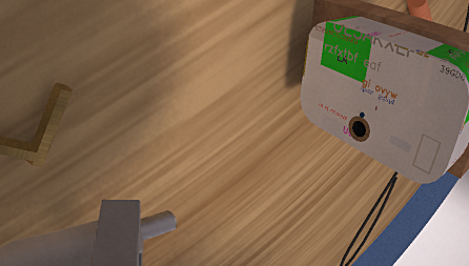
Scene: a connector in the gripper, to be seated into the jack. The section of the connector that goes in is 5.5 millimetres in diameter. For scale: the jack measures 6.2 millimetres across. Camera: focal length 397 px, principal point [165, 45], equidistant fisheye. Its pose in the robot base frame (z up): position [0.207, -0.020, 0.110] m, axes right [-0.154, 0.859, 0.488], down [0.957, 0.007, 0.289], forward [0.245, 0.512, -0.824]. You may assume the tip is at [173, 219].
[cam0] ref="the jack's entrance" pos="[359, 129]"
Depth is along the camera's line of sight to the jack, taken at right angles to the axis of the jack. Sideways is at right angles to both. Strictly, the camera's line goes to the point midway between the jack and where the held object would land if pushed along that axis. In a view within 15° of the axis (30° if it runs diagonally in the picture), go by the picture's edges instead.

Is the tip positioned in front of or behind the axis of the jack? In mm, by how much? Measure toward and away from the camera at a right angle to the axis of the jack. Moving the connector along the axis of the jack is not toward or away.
Behind, 1.3 mm
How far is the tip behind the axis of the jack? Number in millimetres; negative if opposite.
1.3
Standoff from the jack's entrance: 78.4 mm
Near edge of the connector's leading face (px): [175, 218]
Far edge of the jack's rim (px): [353, 132]
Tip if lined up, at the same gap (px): [173, 214]
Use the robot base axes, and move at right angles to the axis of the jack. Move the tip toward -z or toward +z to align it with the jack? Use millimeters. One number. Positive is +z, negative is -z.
0.1
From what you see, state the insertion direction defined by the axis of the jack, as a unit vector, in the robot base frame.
[-0.17, 0.98, 0.00]
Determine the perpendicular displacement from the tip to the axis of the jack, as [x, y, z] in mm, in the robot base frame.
[-1.6, -0.3, 0.1]
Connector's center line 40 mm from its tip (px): [19, 262]
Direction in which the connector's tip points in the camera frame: [0.88, -0.12, 0.45]
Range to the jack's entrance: 15.2 cm
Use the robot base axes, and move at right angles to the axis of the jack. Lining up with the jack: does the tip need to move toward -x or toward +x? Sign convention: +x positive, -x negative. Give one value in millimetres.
-1.6
